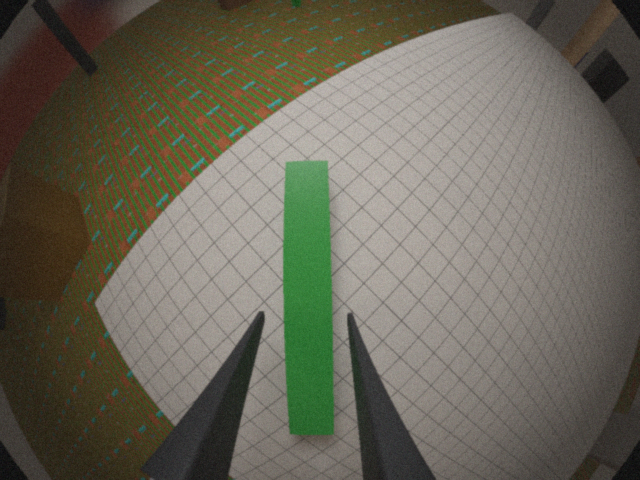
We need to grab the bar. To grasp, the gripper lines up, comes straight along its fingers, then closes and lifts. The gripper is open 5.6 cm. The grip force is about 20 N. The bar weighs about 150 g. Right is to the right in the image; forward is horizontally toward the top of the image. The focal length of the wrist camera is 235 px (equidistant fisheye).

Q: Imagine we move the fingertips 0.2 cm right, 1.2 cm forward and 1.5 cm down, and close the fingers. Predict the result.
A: It's held firmly, and lifts cleanly.

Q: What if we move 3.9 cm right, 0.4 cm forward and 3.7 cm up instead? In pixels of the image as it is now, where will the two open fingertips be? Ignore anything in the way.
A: [322, 316] and [423, 312]

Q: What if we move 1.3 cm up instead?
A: [260, 317] and [349, 319]
